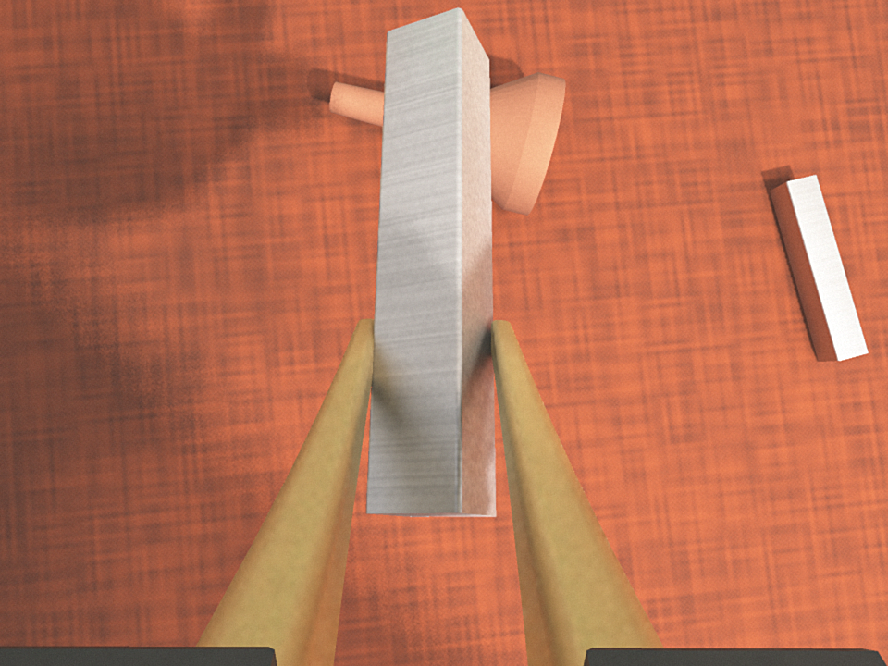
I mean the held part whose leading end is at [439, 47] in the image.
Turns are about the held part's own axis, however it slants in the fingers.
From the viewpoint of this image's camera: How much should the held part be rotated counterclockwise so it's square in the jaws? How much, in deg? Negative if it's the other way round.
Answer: -25

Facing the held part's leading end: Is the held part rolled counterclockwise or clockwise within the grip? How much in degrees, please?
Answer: clockwise, 25 deg

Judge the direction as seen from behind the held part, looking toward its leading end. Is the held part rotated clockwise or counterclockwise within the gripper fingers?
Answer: counterclockwise
